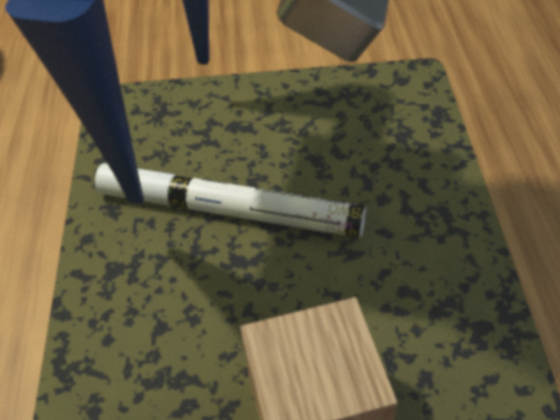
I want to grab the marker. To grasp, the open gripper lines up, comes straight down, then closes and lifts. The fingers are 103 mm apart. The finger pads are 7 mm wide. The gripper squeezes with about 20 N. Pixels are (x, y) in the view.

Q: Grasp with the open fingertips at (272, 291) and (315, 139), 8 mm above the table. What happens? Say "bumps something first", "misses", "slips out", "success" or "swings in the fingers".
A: success
